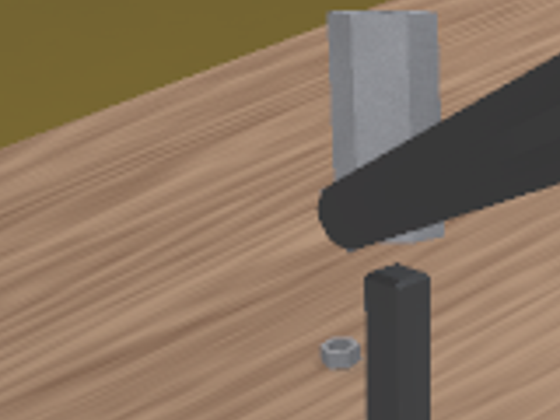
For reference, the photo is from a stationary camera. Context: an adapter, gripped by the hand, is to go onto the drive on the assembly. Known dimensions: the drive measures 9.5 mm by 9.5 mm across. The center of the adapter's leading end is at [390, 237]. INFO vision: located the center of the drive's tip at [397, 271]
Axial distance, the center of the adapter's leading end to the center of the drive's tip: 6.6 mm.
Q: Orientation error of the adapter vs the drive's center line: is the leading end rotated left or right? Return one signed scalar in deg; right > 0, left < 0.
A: 1
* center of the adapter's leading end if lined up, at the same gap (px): [397, 239]

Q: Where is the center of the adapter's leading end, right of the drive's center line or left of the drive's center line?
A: left

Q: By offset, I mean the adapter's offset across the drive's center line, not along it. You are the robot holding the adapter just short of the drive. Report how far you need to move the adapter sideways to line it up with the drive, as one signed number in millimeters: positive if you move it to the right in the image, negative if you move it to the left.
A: +1 mm
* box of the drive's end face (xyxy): [368, 262, 425, 280]
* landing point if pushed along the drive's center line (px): [390, 269]
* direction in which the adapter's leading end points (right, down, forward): [-0.01, 0.97, 0.23]

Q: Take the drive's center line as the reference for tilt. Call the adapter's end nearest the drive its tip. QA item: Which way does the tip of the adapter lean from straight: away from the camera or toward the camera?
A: The tip leans 11° toward the camera.
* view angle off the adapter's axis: 83 degrees

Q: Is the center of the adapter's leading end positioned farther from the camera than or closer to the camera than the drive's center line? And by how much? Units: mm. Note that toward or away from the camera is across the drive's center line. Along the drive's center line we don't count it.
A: farther, 1 mm
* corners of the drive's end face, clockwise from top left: [368, 271], [396, 262], [425, 271], [397, 280]
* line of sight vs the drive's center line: 71 degrees
